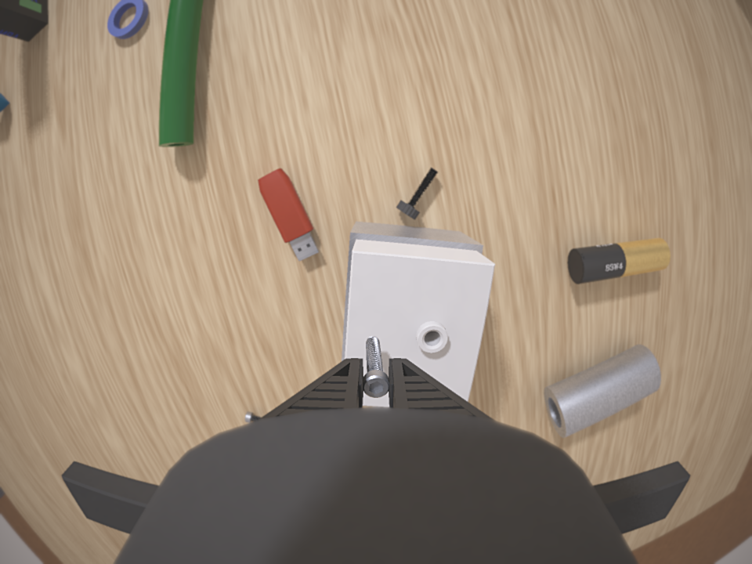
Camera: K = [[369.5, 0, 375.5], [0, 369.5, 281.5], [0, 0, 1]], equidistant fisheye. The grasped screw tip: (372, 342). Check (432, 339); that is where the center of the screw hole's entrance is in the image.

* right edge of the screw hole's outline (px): (440, 338)
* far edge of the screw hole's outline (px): (433, 346)
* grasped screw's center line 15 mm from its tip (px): (374, 363)
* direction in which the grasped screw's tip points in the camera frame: [-0.04, -0.30, 0.95]
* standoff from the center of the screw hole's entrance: 3.5 mm
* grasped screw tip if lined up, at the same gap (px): (434, 343)
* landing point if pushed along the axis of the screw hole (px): (372, 338)
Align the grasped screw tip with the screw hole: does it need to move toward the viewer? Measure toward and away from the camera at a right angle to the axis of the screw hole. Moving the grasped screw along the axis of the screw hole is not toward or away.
no
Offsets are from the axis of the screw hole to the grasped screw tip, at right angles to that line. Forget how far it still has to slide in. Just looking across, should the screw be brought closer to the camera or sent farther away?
farther away
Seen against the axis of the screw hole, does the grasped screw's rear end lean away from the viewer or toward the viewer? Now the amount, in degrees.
3 deg away
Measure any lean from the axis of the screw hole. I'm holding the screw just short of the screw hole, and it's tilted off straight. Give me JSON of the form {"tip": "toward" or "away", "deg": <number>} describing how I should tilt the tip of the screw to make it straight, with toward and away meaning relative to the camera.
{"tip": "away", "deg": 3}
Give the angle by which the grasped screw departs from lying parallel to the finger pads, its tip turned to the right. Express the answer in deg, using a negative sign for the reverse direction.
-2
